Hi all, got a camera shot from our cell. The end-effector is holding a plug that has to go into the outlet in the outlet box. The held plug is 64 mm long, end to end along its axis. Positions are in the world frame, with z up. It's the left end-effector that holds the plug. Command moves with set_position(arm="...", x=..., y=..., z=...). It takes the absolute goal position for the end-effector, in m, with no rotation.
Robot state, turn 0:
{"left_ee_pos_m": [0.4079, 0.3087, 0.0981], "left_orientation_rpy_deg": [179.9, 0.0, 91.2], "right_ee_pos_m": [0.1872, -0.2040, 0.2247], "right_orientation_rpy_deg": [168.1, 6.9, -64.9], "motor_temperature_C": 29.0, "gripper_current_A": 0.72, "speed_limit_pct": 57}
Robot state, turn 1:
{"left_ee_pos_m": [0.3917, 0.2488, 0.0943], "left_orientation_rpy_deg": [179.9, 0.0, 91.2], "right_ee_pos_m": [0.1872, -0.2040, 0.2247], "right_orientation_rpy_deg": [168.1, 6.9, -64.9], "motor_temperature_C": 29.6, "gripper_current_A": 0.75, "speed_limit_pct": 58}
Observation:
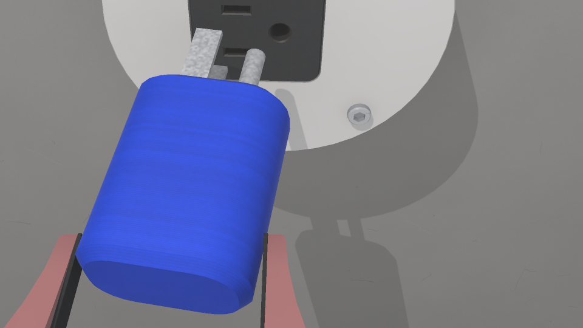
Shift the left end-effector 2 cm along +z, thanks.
set_position(arm="left", x=0.3917, y=0.2488, z=0.1143)
